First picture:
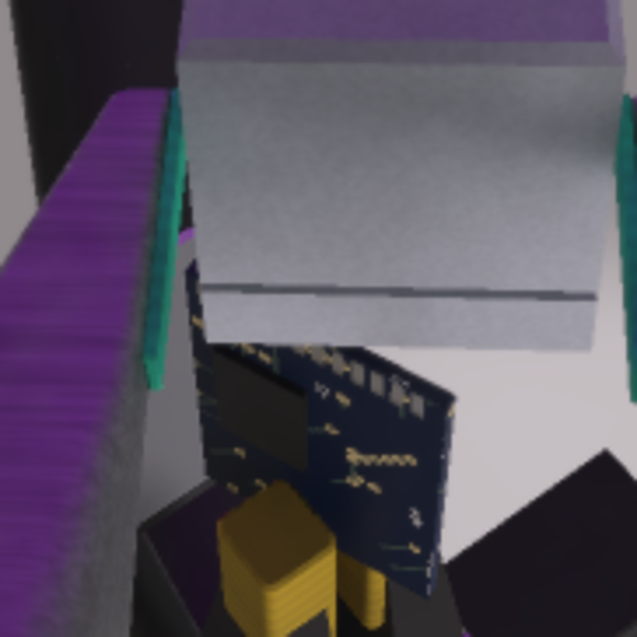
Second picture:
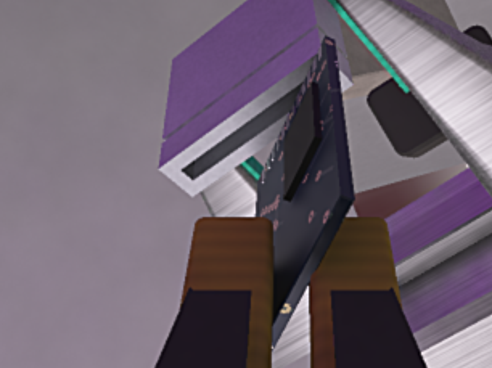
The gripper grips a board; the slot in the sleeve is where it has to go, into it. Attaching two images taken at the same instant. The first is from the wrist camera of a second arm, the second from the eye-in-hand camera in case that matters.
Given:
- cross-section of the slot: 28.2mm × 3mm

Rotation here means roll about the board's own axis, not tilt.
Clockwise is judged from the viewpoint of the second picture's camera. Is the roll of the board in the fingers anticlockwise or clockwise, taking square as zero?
clockwise
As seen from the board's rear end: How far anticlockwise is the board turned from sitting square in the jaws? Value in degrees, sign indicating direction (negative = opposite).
-22
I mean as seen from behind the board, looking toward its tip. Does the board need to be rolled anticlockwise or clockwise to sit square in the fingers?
anticlockwise
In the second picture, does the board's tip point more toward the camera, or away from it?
away
